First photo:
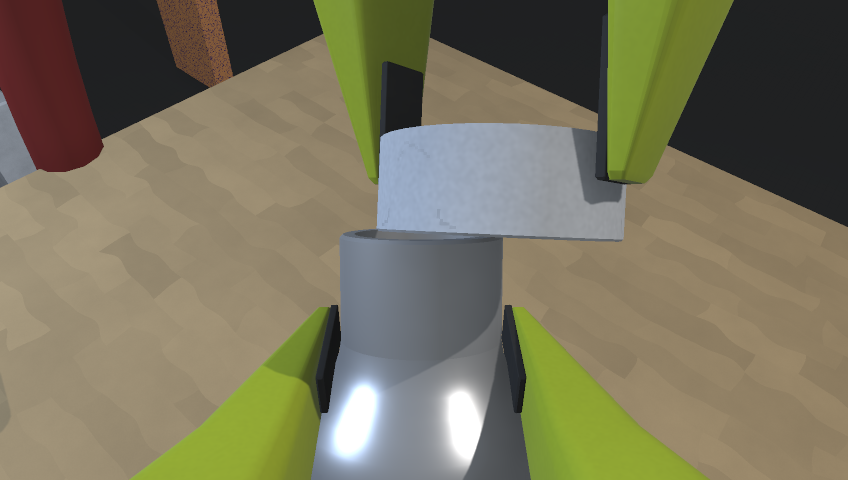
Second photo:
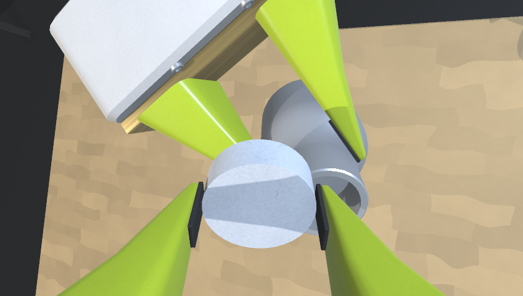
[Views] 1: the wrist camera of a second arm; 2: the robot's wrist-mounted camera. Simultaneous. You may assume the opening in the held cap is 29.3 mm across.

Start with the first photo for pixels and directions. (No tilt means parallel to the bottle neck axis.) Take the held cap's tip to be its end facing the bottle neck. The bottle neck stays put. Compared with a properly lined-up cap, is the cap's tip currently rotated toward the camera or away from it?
The tip is rotated 4° toward the camera.
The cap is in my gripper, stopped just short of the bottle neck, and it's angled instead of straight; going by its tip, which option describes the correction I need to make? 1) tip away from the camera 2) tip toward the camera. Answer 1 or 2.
1
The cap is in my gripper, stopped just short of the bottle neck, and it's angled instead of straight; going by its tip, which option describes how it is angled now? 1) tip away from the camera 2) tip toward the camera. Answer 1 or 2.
2
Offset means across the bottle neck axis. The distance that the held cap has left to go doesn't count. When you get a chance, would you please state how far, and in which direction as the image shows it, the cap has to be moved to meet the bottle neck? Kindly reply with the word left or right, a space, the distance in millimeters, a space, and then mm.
left 11.4 mm
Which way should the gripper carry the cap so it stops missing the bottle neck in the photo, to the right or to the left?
It should carry it to the left.
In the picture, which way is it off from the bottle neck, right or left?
right
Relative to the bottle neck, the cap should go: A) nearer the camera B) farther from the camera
B
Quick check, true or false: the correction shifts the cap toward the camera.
False
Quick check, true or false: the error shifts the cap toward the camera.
True
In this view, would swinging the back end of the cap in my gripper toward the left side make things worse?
No
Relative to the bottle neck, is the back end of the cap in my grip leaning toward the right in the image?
Yes
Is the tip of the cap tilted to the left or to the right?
The tip is tilted to the left.
